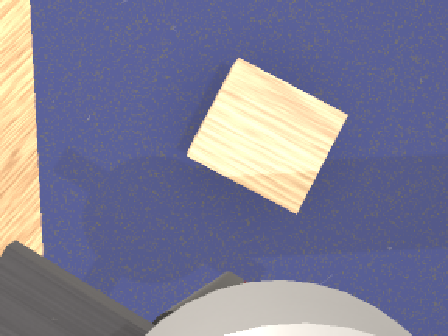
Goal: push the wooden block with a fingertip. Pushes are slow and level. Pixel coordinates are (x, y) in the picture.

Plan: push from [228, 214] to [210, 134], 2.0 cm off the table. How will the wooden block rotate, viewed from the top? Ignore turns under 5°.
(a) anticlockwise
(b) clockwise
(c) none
b
